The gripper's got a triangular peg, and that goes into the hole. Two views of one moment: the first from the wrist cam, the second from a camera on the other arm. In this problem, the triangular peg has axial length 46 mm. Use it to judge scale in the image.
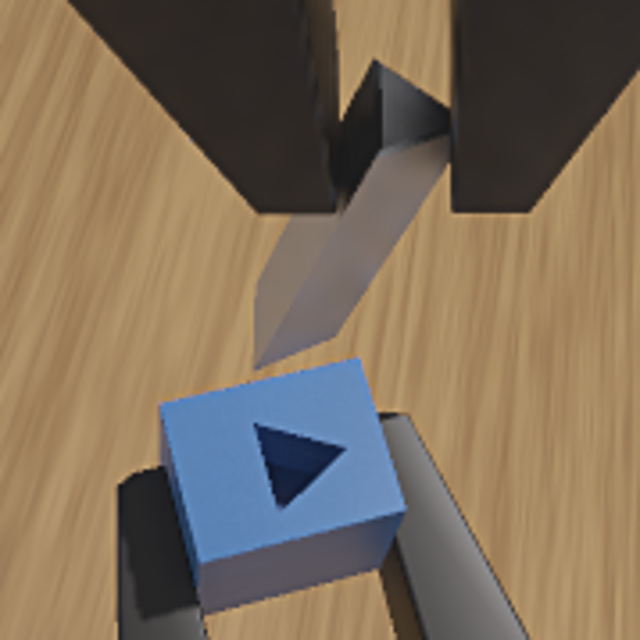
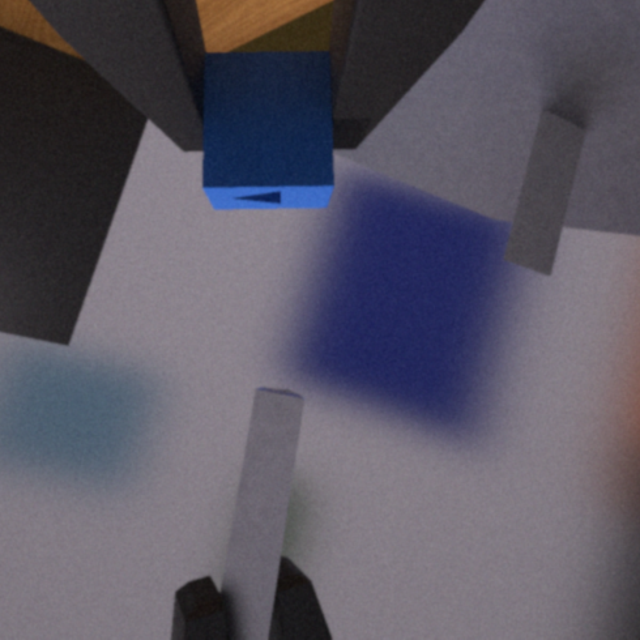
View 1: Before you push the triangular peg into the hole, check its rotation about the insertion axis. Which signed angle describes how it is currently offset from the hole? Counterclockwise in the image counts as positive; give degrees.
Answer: -17°

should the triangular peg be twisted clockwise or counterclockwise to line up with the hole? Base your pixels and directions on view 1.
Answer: counterclockwise

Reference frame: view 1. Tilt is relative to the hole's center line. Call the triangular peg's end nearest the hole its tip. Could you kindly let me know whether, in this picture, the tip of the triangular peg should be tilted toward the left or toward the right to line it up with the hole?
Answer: The tip should be tilted toward the right.

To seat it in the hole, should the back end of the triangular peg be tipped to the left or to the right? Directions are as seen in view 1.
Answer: left

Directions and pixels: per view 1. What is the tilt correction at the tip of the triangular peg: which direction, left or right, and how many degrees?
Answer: Right, 10°

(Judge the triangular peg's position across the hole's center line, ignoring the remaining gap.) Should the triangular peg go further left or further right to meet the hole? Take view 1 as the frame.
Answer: right

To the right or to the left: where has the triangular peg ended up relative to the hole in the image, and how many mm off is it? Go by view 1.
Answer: To the left, 4.5 mm

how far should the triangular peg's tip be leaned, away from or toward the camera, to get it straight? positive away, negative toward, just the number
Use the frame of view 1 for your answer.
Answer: +5°
